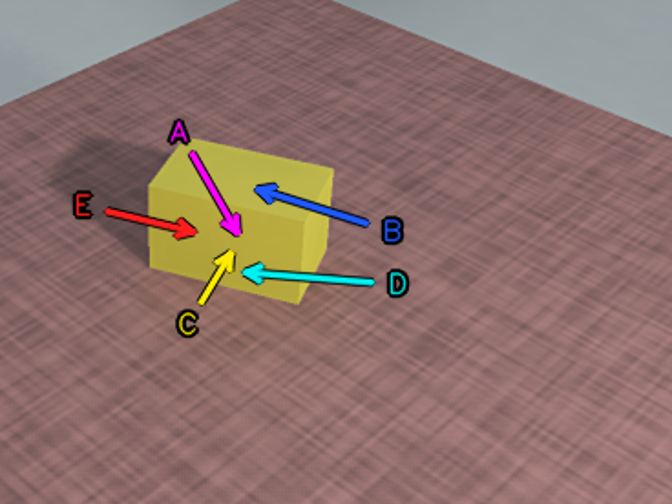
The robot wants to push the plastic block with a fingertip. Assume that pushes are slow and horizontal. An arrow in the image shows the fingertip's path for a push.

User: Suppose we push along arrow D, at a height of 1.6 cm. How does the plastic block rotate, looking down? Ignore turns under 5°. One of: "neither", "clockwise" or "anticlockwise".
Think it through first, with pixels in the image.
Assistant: The push goes from (371, 282) to (245, 272).
In the image, it goes mostly left.
The center of mass is at (240, 218). Projected to the push's height, it's at (239, 233).
The push's line passes below the center of mass.
Pushing left, below the center of mass, turns it clockwise.
Answer: clockwise
